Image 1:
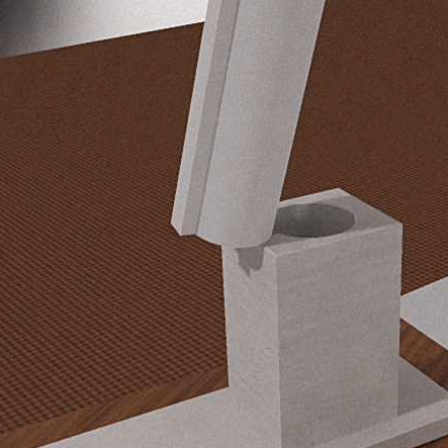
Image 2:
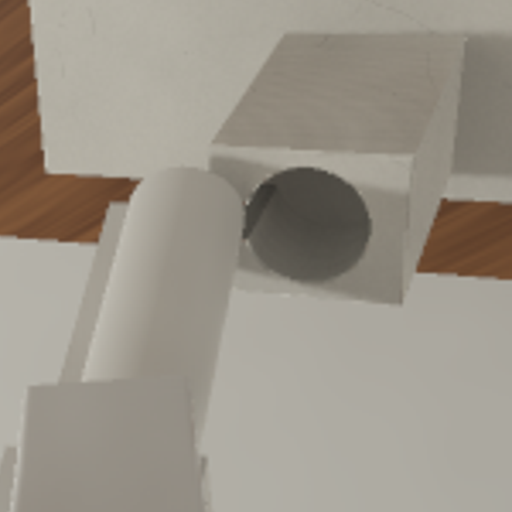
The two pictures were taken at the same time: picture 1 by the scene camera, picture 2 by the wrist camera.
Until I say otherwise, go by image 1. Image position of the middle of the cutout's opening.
(309, 218)
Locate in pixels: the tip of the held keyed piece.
(228, 223)
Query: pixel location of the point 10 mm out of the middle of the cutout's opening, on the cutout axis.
(309, 174)
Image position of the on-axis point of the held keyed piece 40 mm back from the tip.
(265, 39)
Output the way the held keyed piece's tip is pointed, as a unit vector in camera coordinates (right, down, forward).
[-0.20, 0.84, 0.50]
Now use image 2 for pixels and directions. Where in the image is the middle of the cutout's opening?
(305, 227)
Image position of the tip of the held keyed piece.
(186, 214)
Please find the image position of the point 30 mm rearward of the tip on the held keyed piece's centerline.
(155, 348)
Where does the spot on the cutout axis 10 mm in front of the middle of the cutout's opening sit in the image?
(290, 258)
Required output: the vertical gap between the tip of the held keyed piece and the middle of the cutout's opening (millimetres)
2.4 mm
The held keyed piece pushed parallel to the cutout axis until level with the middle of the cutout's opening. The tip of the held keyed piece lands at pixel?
(190, 207)
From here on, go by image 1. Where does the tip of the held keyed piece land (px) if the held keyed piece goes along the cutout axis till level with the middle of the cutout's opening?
(229, 234)
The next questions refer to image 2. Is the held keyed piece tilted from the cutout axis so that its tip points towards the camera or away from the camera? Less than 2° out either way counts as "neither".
Towards
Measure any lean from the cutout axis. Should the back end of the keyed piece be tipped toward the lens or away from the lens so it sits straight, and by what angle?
Toward the lens, 8°
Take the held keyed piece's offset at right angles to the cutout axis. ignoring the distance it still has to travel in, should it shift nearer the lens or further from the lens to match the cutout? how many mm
nearer the lens, 6.6 mm
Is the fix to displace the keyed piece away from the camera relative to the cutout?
No
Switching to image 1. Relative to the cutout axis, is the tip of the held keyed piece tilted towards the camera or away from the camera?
Away
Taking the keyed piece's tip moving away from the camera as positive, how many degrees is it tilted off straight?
7°
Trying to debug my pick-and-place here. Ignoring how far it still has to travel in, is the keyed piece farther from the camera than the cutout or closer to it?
Closer
